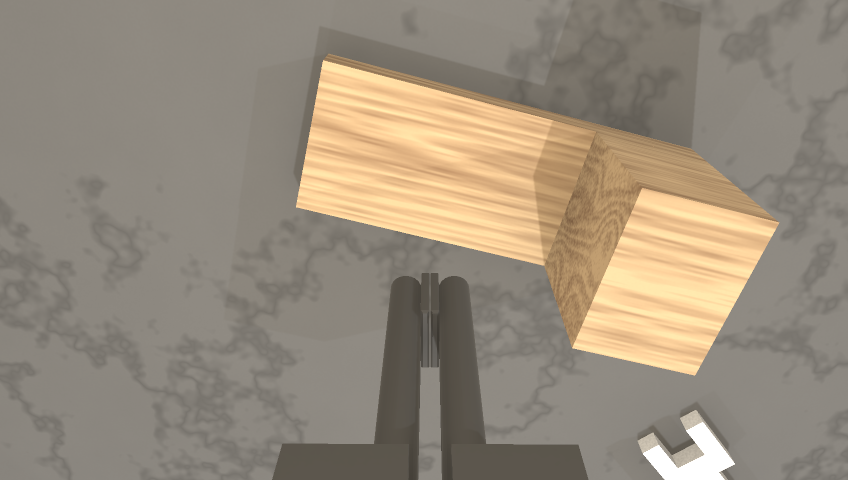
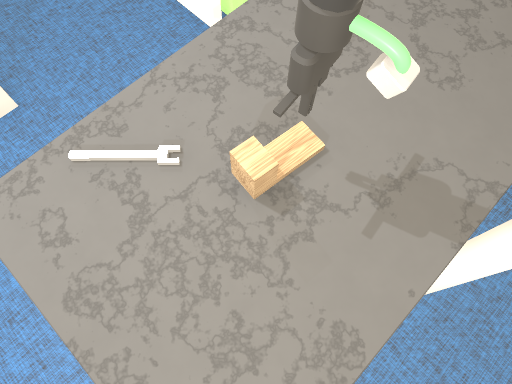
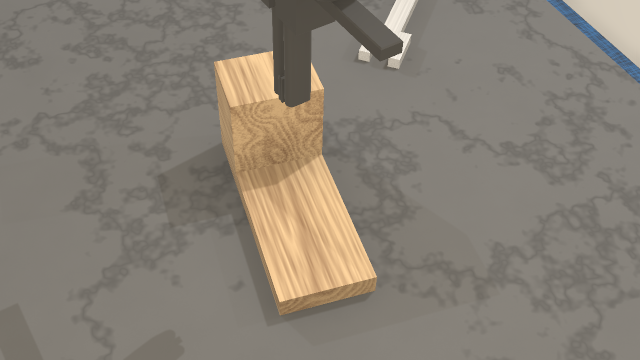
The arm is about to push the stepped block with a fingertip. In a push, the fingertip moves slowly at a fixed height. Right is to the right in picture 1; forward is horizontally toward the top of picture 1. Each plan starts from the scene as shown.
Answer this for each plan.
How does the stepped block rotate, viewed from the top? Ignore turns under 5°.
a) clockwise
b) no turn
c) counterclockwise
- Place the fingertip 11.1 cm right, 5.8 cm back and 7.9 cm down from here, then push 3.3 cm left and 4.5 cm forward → c
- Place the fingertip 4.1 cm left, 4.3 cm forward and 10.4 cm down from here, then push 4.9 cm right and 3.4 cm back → c
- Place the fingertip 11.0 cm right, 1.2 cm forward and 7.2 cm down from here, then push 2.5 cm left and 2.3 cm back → a
